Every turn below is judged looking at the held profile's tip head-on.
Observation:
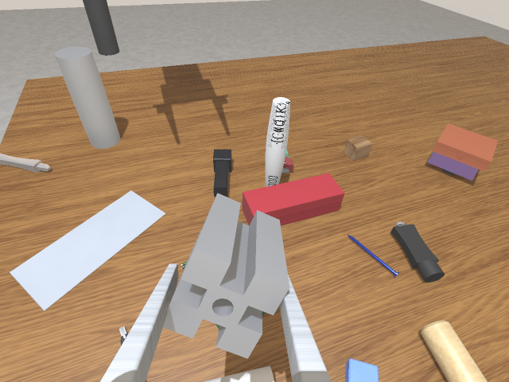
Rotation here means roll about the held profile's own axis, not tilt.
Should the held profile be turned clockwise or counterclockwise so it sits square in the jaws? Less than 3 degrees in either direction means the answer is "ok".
clockwise
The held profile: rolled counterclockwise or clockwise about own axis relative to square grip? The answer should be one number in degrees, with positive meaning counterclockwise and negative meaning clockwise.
21
